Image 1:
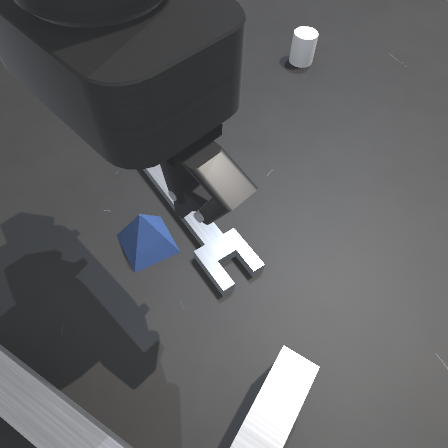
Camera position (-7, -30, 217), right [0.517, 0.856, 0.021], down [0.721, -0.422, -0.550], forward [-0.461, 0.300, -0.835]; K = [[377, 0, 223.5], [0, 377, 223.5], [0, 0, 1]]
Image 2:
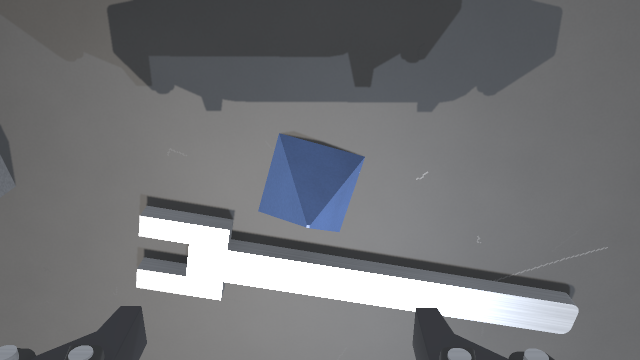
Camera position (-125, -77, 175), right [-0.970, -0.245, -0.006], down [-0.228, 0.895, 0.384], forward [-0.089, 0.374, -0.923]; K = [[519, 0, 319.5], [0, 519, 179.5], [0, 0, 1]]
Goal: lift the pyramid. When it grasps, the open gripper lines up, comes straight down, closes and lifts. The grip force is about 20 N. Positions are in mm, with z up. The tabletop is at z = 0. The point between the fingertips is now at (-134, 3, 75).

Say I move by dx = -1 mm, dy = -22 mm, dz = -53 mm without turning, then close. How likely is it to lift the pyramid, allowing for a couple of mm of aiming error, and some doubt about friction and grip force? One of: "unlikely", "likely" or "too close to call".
unlikely

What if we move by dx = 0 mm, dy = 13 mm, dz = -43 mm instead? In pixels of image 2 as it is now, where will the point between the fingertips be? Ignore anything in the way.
(281, 271)

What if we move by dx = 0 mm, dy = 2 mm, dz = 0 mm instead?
(277, 333)
